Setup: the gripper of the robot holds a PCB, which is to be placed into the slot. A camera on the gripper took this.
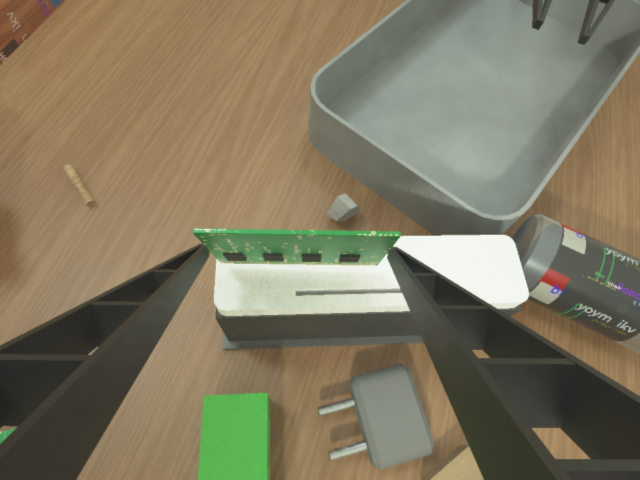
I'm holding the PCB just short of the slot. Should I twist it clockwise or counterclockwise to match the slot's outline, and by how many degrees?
Counterclockwise, 3 degrees.
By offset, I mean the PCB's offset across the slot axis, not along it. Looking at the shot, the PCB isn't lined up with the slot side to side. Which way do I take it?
Right
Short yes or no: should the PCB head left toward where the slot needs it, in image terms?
No
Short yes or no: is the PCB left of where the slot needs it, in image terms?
Yes
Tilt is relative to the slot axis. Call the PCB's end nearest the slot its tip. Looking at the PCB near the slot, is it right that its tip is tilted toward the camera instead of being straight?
No
